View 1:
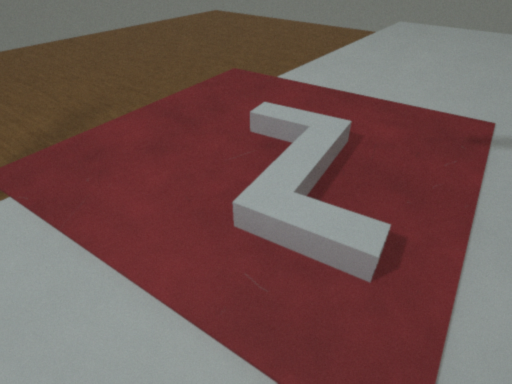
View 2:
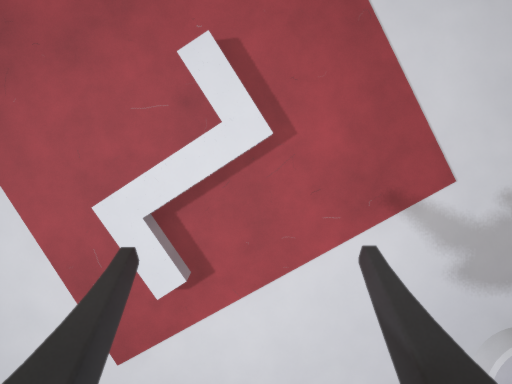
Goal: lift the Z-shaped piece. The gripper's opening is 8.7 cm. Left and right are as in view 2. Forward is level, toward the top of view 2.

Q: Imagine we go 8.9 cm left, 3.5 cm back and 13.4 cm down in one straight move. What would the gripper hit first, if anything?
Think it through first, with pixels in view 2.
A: Path of the gripper's tip: (249, 253) to (141, 246)
Height above the table: 14.3 cm to 0.9 cm
Nothing is in the way.
Answer: Nothing
